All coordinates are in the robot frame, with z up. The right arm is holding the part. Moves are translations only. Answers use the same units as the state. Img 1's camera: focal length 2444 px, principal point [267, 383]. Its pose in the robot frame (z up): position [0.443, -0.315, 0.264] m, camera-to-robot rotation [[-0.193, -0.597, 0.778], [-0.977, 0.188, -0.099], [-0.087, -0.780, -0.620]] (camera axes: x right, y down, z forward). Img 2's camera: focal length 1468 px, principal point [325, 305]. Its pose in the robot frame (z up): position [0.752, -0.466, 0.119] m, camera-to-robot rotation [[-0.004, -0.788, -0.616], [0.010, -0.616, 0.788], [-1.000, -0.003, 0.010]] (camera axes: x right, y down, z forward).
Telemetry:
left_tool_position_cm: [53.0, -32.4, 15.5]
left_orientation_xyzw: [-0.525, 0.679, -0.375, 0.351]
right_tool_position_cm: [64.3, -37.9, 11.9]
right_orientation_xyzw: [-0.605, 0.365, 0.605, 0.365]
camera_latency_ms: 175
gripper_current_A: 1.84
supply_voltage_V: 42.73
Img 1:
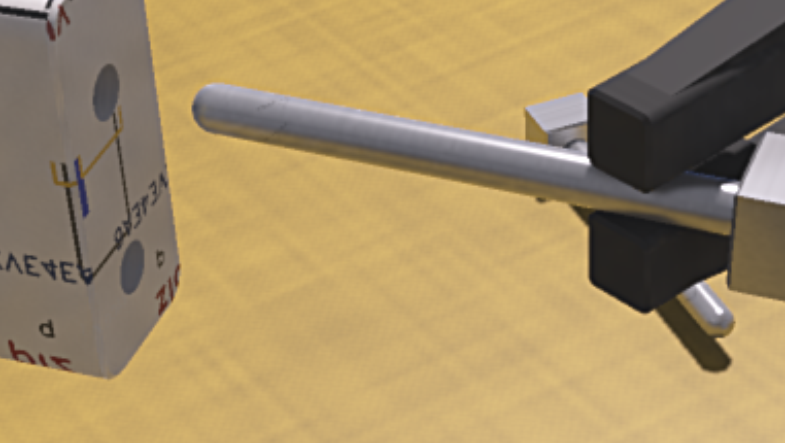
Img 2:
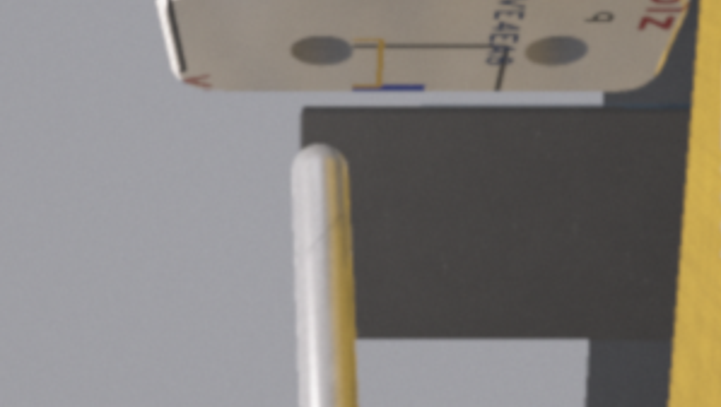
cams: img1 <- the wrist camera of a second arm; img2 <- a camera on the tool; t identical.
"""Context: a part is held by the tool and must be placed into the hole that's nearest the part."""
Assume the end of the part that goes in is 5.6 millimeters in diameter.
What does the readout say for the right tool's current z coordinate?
11.9

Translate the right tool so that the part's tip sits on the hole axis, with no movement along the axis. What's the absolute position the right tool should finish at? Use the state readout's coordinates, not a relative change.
[64.3, -37.9, 11.9]

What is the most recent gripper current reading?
1.84 A
